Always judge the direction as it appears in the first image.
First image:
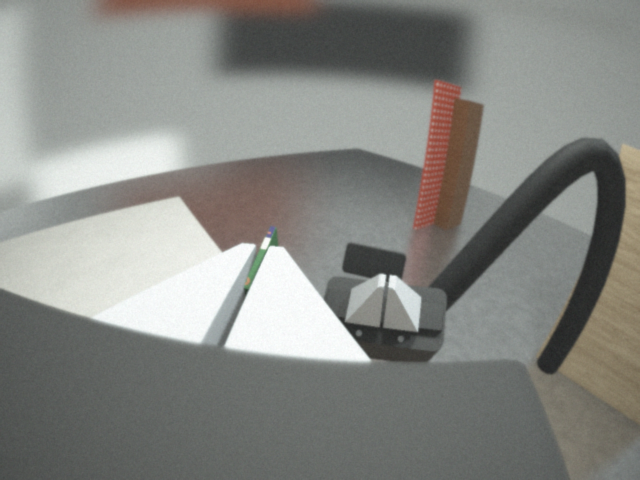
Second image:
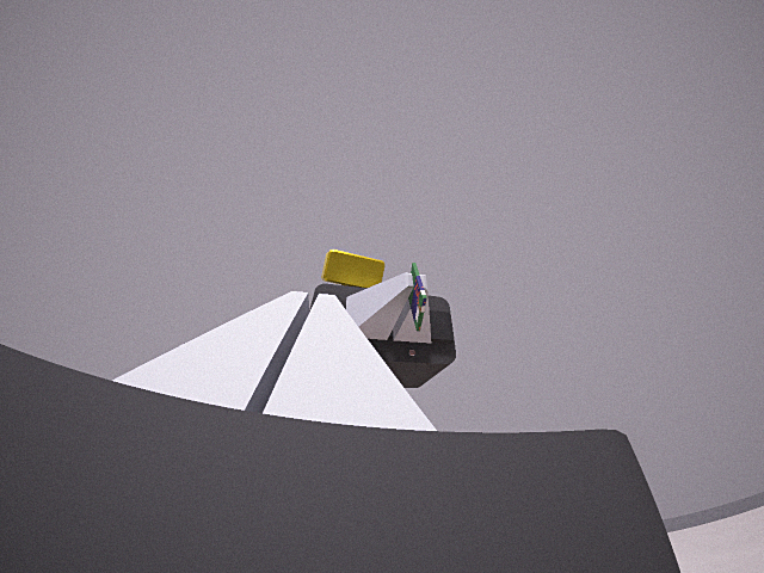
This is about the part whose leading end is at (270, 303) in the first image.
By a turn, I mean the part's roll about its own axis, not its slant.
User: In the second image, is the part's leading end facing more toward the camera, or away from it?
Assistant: Toward

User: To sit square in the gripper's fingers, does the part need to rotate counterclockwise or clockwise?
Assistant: Counterclockwise

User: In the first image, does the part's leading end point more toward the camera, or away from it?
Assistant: Away
